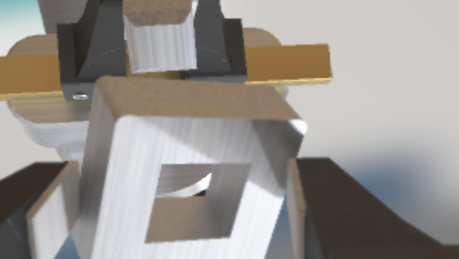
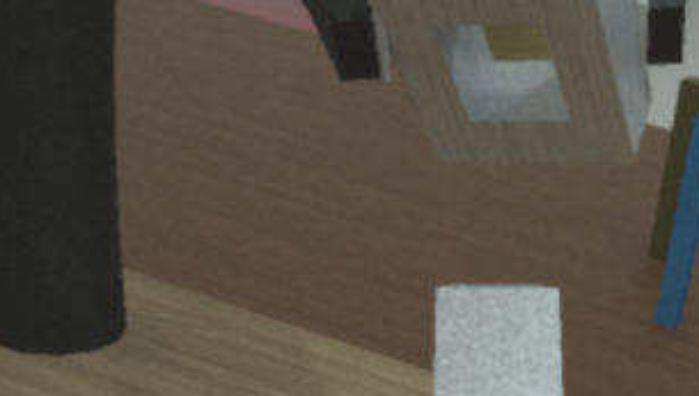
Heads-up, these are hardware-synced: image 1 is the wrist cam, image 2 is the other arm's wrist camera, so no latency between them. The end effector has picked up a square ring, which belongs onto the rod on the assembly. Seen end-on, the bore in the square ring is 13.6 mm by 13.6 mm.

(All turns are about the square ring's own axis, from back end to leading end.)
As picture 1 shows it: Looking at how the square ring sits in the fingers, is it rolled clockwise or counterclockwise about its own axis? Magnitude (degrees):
clockwise, 17°
